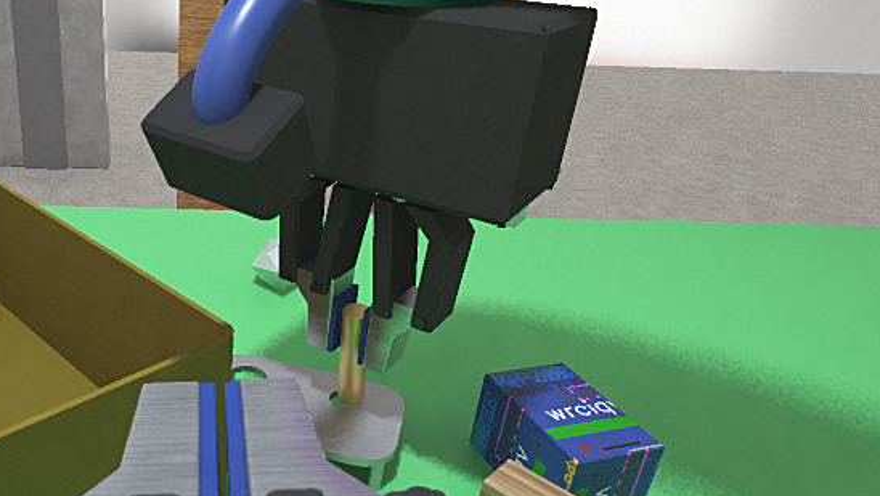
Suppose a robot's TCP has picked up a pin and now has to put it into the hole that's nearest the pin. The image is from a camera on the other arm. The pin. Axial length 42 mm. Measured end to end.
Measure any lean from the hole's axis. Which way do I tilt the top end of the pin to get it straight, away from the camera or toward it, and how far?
Away from the camera, 4.2 degrees
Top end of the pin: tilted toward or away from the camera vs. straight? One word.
toward
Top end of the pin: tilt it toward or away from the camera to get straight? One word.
away
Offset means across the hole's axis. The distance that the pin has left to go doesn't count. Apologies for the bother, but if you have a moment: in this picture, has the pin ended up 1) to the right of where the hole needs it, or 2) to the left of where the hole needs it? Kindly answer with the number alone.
1
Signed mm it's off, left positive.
-3 mm
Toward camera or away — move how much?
2 mm toward the camera.
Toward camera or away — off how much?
2 mm away from the camera.
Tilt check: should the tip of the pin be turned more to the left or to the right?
left
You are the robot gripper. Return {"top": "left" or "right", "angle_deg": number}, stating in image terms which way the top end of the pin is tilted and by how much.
{"top": "left", "angle_deg": 3.0}
